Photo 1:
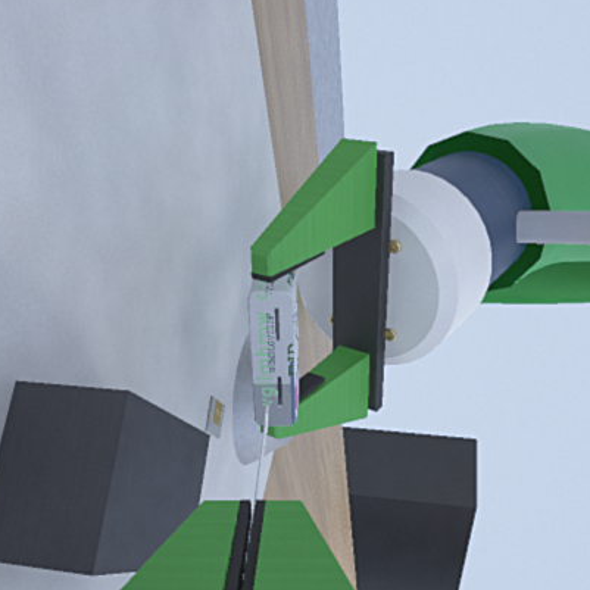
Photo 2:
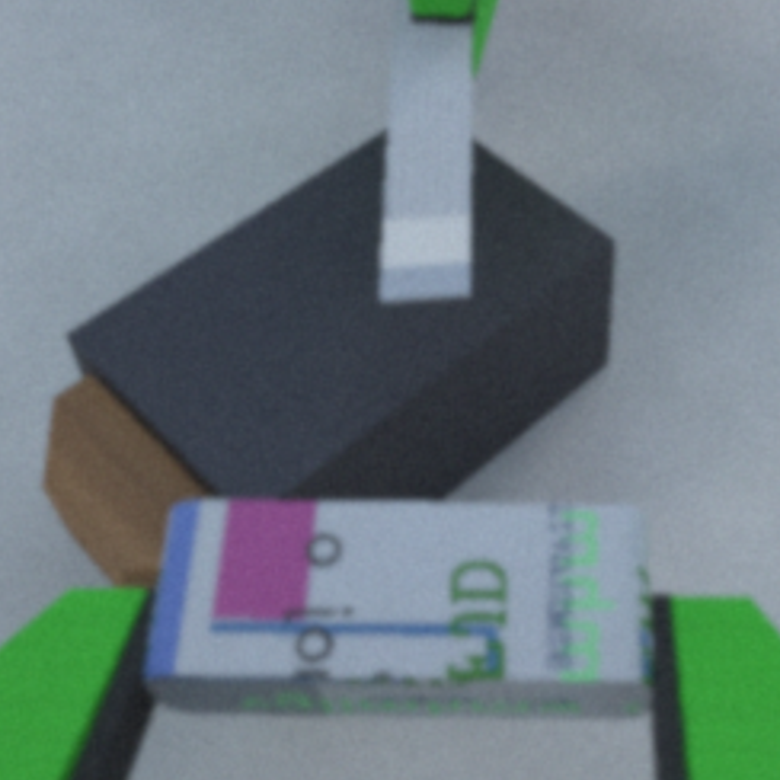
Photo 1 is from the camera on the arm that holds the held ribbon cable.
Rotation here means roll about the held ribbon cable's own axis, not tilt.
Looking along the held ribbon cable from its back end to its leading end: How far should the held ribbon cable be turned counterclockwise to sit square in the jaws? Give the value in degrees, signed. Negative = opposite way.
6
